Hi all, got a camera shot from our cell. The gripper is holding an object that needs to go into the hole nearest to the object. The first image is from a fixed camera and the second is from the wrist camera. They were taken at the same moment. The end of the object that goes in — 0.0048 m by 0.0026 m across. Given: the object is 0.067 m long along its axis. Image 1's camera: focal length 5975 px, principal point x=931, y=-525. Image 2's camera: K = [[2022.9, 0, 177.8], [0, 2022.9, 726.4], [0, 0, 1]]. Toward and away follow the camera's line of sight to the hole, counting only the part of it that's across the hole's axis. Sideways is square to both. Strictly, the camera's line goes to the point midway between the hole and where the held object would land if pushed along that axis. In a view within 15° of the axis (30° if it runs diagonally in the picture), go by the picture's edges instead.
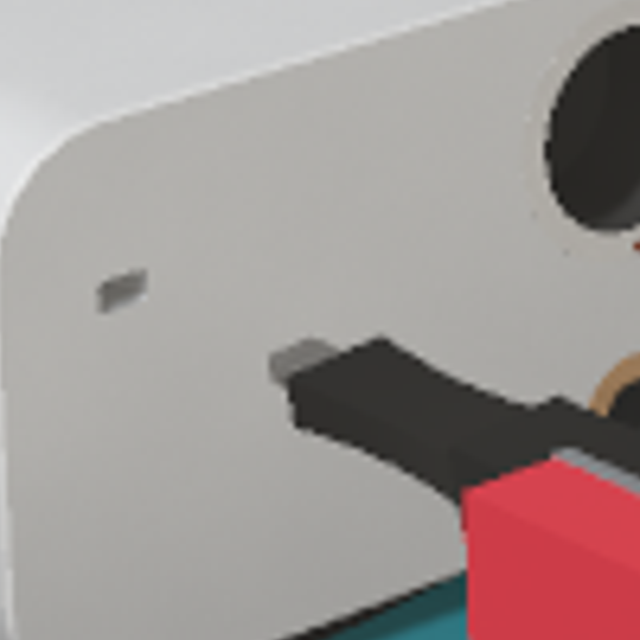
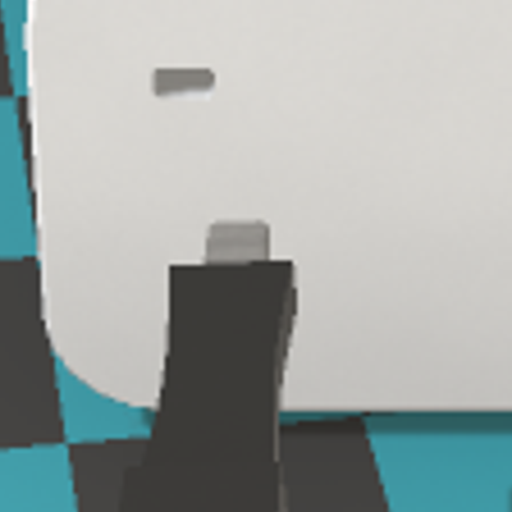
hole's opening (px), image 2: x=183, y=83
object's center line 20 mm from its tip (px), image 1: x=427, y=423
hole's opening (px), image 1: x=122, y=292

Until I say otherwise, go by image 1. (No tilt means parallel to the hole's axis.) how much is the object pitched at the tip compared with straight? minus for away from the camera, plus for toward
-6°

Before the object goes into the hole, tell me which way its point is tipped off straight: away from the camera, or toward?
Away
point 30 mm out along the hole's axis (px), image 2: x=184, y=317

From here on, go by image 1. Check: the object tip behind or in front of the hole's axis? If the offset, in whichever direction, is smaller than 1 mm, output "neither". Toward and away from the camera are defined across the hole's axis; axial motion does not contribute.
behind

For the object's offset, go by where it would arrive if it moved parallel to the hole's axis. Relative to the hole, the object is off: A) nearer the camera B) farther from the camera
B
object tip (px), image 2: x=239, y=235
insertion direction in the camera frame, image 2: [0.00, -0.78, 0.63]
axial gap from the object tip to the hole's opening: 0.0174 m
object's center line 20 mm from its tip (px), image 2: x=221, y=396
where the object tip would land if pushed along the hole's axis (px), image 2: x=235, y=106
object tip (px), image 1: x=293, y=359
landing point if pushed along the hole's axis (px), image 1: x=167, y=302
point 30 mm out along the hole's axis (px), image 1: x=343, y=392
